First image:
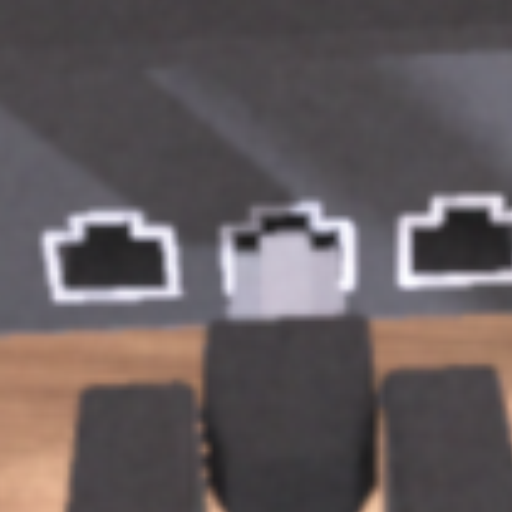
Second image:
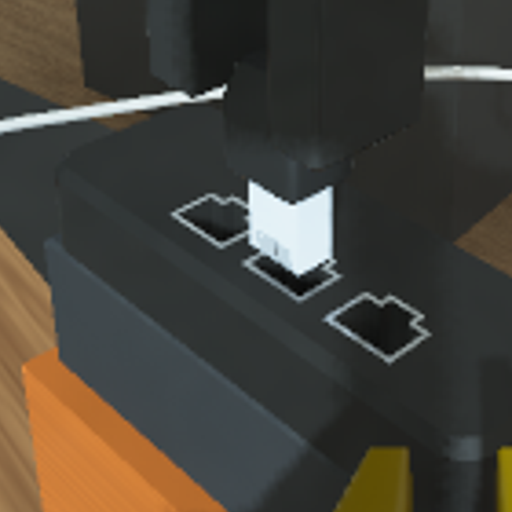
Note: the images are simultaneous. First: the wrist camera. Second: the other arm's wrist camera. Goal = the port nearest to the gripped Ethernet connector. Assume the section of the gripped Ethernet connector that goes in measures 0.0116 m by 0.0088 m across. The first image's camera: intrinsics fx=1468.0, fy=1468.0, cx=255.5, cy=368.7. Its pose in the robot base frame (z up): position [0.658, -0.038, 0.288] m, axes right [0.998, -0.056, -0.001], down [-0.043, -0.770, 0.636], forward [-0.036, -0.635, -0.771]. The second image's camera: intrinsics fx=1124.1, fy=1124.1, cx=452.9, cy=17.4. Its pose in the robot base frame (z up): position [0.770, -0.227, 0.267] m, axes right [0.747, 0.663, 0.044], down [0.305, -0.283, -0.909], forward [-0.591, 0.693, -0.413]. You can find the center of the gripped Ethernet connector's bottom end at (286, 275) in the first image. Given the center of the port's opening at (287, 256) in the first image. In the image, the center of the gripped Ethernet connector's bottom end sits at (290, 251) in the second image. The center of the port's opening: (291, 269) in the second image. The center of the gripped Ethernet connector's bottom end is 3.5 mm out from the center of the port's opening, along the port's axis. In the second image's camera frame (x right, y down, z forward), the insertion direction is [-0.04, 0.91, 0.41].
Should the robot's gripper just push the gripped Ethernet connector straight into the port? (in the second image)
Yes. It's lined up and straight, so push it straight in.
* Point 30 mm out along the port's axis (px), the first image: (292, 440)
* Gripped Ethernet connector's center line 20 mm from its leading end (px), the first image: (290, 395)
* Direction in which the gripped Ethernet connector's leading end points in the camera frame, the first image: [0.00, -0.64, 0.77]
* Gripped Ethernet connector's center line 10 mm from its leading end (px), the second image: (289, 198)
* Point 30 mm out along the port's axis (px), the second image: (288, 105)
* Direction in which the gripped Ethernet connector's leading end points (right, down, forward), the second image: [-0.04, 0.91, 0.41]
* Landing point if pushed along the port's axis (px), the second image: (290, 269)
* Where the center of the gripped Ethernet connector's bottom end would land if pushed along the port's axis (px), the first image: (286, 257)
